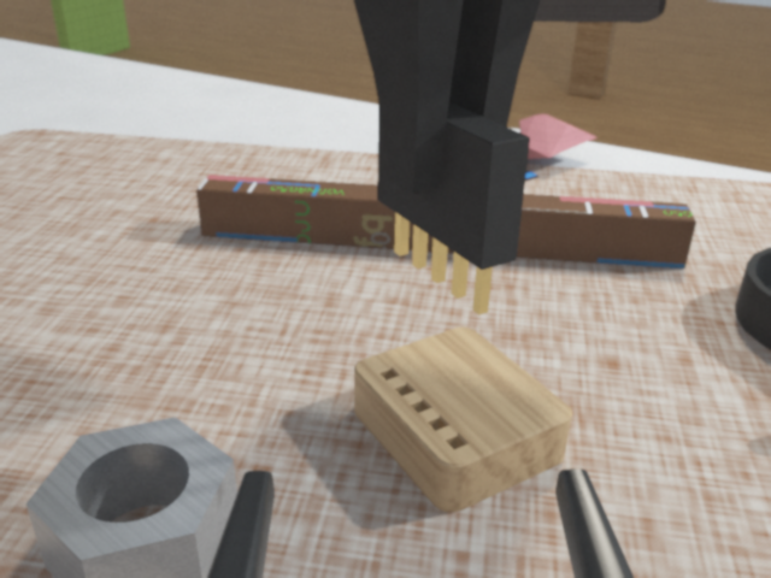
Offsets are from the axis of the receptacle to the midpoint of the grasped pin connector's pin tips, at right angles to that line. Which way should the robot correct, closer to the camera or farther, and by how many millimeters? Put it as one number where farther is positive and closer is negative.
+4.2 mm
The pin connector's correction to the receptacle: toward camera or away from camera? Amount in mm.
Away from camera, 4.2 mm.
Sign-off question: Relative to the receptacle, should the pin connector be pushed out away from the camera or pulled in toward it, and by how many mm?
Out away from the camera, 4.2 mm
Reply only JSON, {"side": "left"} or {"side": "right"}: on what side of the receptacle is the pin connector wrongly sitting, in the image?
{"side": "right"}
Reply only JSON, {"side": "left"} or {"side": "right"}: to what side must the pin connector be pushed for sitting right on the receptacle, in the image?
{"side": "left"}
